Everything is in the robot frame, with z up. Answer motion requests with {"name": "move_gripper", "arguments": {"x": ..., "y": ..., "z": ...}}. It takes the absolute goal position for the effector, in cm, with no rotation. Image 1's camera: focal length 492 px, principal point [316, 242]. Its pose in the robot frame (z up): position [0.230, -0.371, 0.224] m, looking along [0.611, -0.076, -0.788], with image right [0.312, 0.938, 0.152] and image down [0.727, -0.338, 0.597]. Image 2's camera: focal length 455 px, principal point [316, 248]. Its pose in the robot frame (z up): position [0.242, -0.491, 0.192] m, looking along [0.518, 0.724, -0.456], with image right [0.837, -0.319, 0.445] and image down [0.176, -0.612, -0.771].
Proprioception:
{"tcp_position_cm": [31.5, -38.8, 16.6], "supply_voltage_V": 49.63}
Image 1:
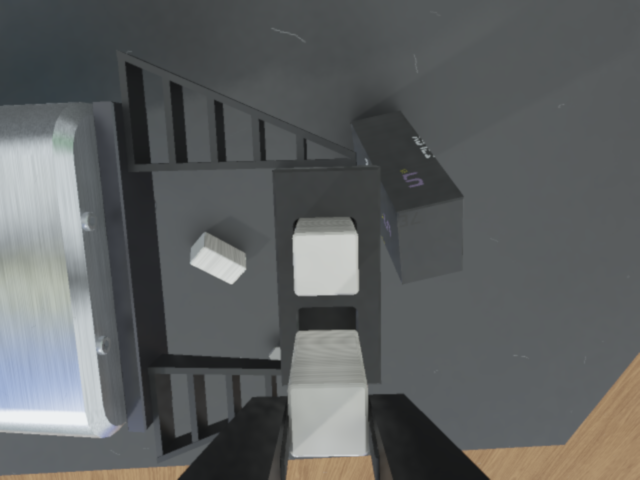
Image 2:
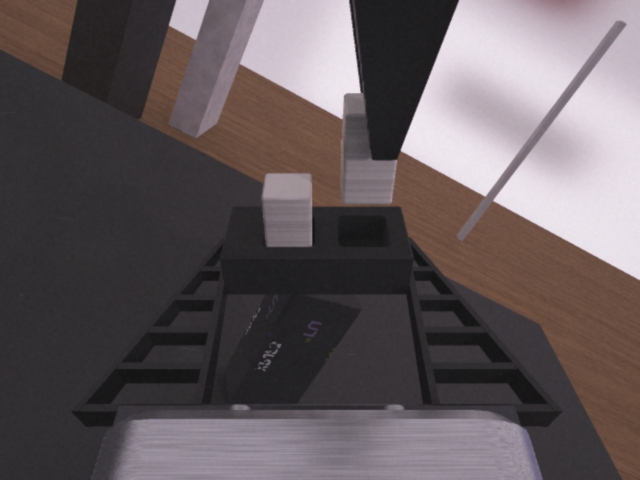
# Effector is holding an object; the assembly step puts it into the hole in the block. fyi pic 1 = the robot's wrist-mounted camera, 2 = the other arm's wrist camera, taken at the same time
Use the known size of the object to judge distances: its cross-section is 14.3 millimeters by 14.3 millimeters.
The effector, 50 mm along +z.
{"name": "move_gripper", "arguments": {"x": 31.5, "y": -38.8, "z": 21.6}}
